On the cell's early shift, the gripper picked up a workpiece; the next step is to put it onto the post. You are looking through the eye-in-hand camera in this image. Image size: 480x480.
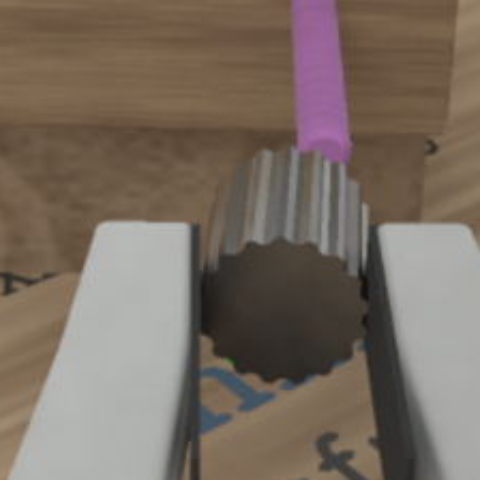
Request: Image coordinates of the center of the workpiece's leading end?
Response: x=289, y=214
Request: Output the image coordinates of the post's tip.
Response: x=324, y=154
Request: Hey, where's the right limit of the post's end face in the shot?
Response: x=344, y=153
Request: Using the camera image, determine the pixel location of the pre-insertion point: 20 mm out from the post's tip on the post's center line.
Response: x=333, y=263
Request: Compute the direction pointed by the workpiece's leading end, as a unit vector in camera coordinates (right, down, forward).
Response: [0.06, -0.39, 0.92]
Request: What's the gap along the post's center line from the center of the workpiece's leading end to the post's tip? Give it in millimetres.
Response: 10 mm
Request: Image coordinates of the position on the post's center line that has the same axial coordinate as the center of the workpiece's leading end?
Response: x=328, y=204
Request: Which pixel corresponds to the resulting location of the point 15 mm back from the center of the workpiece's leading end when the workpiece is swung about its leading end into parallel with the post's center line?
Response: x=292, y=303
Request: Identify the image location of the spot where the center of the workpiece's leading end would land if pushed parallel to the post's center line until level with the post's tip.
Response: x=287, y=165
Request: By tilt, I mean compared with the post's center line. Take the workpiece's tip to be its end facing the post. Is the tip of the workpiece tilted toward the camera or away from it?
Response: away
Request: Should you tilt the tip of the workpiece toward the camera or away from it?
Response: toward
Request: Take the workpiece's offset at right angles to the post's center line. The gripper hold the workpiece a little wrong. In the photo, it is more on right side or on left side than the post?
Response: Left side
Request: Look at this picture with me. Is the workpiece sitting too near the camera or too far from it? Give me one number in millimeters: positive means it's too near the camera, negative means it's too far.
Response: -1 mm
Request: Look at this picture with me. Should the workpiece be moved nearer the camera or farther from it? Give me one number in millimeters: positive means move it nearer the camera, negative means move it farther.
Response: +1 mm
